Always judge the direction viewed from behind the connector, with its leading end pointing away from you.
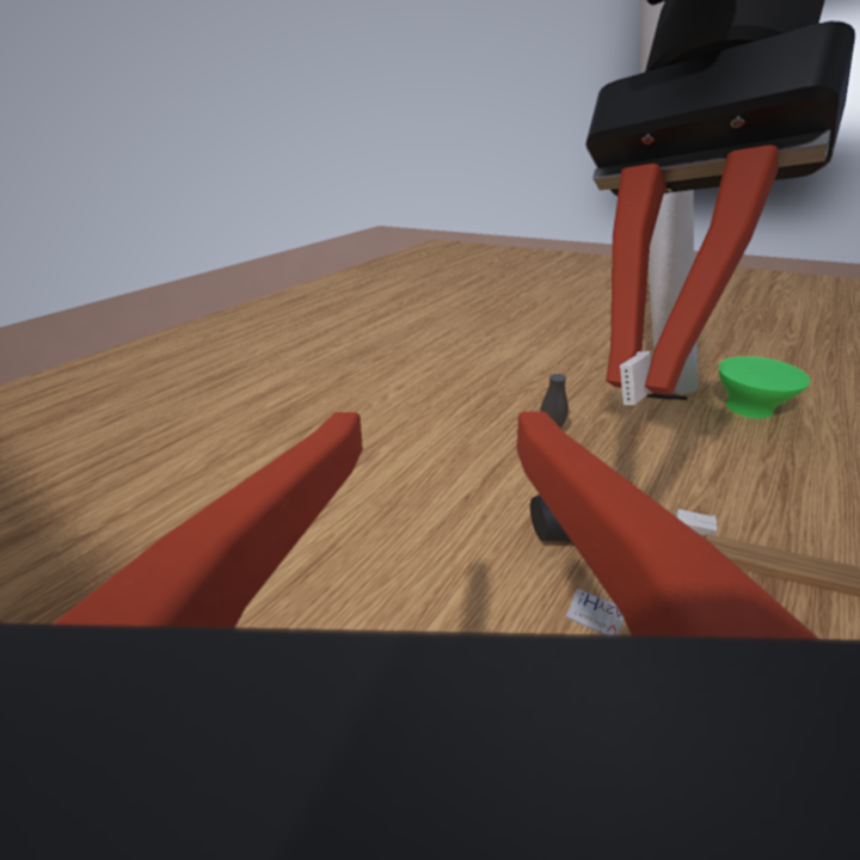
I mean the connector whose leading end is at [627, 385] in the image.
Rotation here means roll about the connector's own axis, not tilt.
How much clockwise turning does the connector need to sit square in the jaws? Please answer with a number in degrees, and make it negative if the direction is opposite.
-10
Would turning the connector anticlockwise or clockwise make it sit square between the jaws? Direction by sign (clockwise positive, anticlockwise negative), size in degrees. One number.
-10
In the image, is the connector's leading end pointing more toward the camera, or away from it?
Toward
